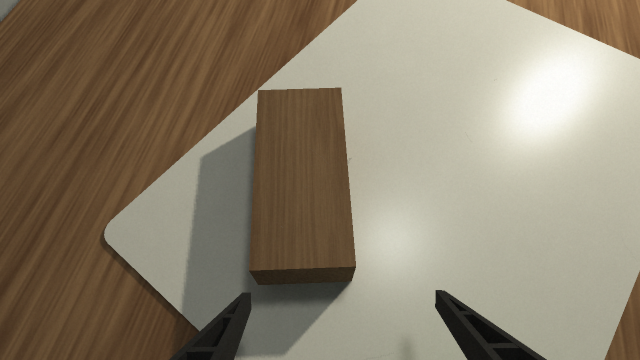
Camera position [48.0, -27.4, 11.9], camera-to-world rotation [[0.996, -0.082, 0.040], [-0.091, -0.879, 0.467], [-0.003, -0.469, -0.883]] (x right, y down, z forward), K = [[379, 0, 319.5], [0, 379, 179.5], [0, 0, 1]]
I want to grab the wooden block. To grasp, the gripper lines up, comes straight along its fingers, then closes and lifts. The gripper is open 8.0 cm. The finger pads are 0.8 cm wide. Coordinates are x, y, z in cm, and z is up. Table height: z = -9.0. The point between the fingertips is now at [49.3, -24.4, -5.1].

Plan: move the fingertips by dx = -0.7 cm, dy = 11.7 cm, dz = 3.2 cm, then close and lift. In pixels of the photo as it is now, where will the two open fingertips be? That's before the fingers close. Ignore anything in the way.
[224, 50] and [384, 48]

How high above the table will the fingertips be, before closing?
7.2 cm

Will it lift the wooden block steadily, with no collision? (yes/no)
no
